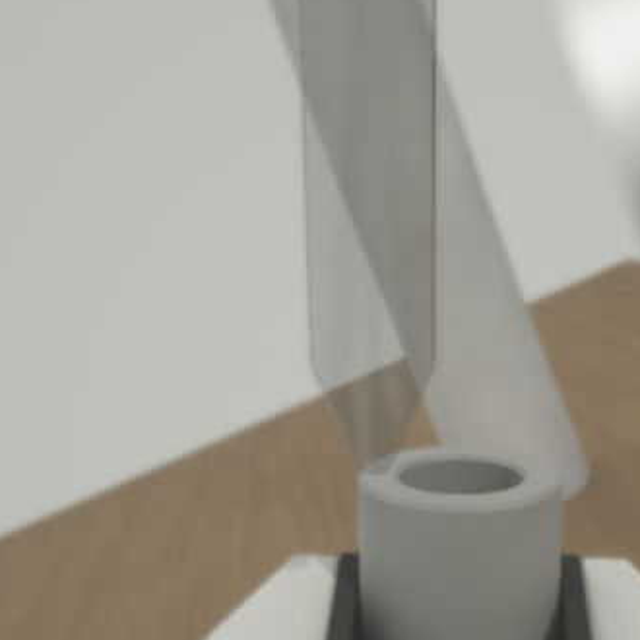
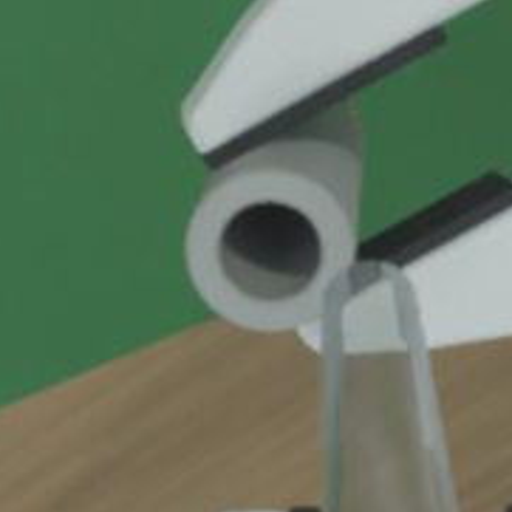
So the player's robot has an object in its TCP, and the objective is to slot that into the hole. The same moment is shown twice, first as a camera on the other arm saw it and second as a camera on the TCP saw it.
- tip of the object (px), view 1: (374, 469)
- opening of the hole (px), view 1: (460, 473)
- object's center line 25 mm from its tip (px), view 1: (369, 126)
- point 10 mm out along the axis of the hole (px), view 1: (461, 353)
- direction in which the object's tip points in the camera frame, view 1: [-0.01, 0.94, 0.34]
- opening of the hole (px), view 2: (269, 252)
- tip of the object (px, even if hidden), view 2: (367, 283)
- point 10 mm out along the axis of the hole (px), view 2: (262, 282)
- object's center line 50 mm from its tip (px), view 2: (386, 477)
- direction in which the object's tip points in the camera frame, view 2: [-0.03, -0.31, 0.95]
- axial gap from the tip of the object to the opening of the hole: 2.7 mm
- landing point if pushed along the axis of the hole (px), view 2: (368, 275)
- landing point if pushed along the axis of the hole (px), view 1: (374, 502)

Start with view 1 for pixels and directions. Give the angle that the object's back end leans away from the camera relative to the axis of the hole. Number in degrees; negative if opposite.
-2.8

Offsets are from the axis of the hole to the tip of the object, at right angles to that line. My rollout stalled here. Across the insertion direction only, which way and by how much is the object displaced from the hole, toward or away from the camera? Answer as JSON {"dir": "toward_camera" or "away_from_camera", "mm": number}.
{"dir": "toward_camera", "mm": 7.4}

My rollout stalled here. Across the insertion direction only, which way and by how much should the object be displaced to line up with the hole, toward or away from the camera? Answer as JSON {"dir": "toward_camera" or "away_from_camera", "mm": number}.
{"dir": "away_from_camera", "mm": 7.4}

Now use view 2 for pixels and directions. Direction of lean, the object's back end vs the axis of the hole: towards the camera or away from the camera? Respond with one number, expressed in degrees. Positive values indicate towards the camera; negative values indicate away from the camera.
+1.7

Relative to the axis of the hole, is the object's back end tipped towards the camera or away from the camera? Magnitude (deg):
towards, 1.7 degrees

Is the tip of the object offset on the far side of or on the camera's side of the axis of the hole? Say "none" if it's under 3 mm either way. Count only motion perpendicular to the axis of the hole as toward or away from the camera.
none

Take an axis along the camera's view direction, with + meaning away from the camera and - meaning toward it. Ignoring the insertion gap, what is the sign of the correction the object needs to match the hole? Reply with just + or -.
-
